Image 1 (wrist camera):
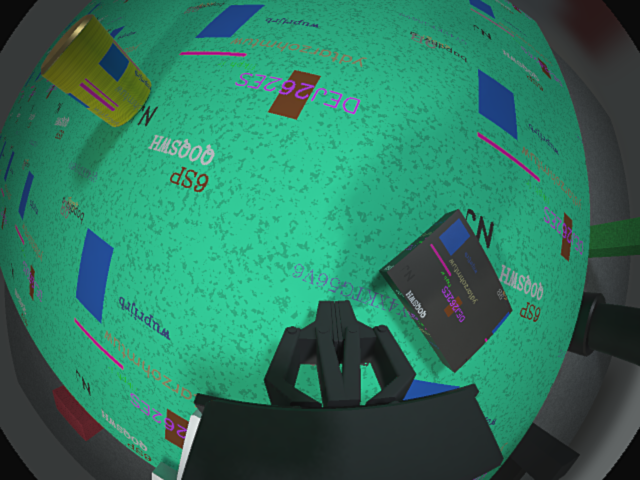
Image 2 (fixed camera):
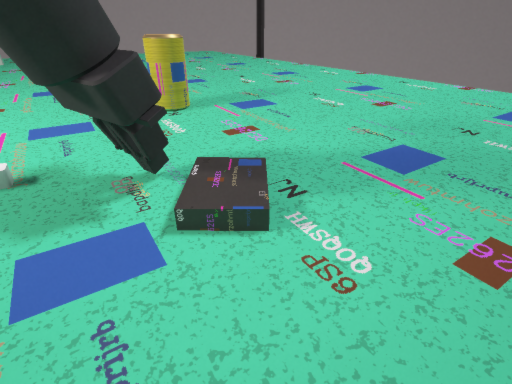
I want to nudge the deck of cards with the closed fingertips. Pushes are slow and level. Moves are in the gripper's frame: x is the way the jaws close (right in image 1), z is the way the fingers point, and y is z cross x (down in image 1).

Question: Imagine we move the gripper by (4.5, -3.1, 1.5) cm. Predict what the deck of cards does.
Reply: It slides, and turns clockwise by about 20° (seen from above).

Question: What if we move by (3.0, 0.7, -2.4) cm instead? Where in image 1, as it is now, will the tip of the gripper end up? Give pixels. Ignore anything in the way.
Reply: (386, 347)

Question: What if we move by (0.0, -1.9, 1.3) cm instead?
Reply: (333, 277)

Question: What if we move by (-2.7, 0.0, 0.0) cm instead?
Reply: (289, 313)

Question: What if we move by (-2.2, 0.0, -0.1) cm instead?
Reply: (297, 314)
